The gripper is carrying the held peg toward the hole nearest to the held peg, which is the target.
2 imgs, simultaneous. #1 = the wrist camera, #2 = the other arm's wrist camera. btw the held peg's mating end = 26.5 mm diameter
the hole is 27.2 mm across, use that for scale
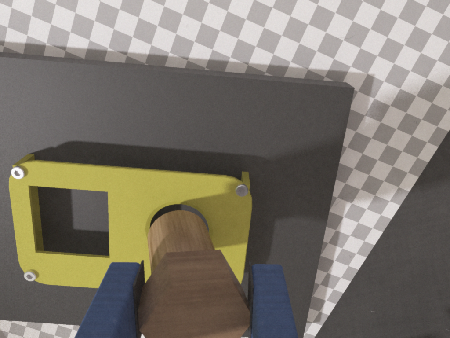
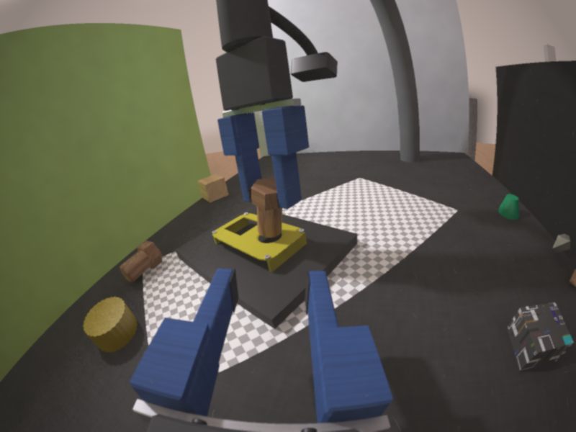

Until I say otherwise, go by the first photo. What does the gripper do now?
Tilt the held peg's rear end 13 deg left and 4 deg away from the camera, pivoting on its tip. Shift the held peg 1.2 mm away from the camera. Then push it straight in.
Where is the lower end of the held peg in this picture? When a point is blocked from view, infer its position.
[177, 235]
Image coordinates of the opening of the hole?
[179, 231]
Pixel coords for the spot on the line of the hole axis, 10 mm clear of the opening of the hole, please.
[176, 243]
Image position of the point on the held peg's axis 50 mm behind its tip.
[196, 311]
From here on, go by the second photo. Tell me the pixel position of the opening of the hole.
[269, 235]
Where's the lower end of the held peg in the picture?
[269, 231]
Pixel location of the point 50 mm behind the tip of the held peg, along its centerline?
[269, 191]
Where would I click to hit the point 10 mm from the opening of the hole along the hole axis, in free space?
[268, 228]
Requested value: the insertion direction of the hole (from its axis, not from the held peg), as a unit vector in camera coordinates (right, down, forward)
[0.15, 0.88, 0.45]
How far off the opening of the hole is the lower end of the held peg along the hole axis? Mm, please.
5.2 mm
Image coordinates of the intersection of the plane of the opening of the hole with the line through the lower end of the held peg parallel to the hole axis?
[270, 235]
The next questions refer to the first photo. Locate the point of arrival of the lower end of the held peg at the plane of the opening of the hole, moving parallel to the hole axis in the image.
[178, 229]
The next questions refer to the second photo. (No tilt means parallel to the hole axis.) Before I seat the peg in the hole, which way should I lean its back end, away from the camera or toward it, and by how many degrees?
Away from the camera, by 10 degrees.
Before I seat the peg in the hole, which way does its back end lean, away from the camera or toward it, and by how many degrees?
Toward the camera, by 10 degrees.
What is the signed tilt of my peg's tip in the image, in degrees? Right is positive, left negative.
-10°
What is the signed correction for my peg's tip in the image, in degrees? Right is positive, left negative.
10°
